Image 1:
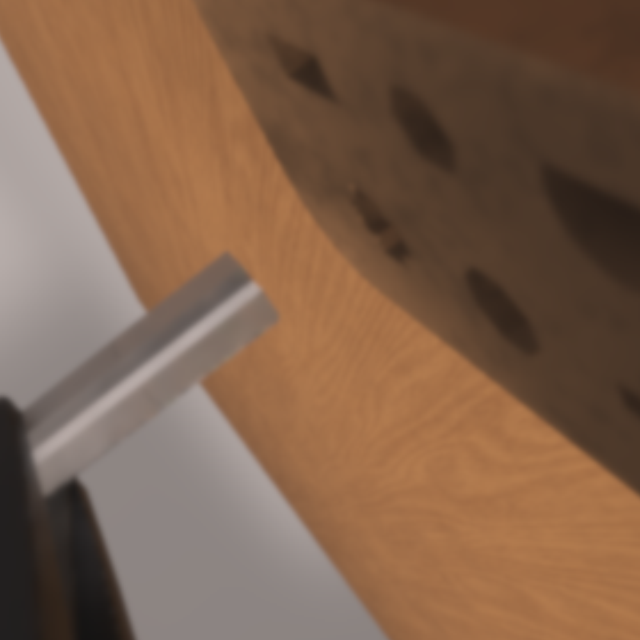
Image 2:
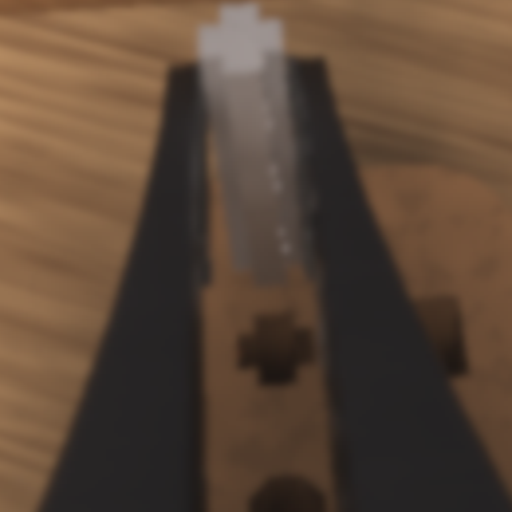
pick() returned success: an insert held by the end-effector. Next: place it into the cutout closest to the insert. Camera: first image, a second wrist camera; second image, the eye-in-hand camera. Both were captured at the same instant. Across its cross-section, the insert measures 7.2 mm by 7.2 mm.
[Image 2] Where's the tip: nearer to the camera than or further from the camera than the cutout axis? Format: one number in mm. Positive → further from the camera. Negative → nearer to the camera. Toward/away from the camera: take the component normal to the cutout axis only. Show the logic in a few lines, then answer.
Image 2: tip at [269, 253], cutout at [275, 348]
Image 1: tip at [253, 285], cutout at [380, 228]
Let g be the gap along the axis, d the offset away from image 2's camera, and s the offset to the right in image 2
s ≈ -0.2 mm
In image 2 it looks 8.8 mm out along the axis: 0.48 g + 0.88 d = 8.8
In image 1 it looks 11.4 mm out along the axis: 0.97 g + 0.19 d - 0.14 s = 11.4
Solving: g = 10.9 mm, d = 4.0 mm
=> 4.0
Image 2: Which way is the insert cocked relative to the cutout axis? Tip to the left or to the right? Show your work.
Tip at [269, 253]
30 mm back along its center line: [244, 69]
If it were straight, that would be at [260, 69]
The difference has a component of 16.0 px to the left
At about 11.28 px/mm, that's 16.0 / 11.28 = 1.4 mm
Its back end leans asin(1.4 / 30) = 3° that way, so its tip points to the right
=> Right
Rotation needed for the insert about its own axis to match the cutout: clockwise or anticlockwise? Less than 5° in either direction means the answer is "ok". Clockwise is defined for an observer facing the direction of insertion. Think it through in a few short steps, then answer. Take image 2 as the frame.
Across its tip, its midline runs from [233, 256] to [305, 250]
Matched to the cutout, that would run from [233, 256] to [305, 249]
So it's rolled about 1° clockwise
=> ok
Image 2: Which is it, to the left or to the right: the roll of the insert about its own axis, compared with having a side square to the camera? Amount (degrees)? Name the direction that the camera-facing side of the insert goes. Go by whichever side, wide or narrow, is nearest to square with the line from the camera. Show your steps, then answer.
Across its tip, its midline runs from [233, 256] to [305, 250]
Square to the camera, that would run from [233, 258] to [305, 247]
So it's rolled about 4° to the left
=> Left, 4°
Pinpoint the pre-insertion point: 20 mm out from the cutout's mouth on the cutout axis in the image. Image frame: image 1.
[186, 366]
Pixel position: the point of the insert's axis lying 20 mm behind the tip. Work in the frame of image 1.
[77, 422]
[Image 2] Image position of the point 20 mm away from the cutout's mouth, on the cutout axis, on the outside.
[270, 239]
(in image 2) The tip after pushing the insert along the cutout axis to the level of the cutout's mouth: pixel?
[272, 310]
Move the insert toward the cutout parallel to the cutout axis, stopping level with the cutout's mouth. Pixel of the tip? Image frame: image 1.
[355, 211]
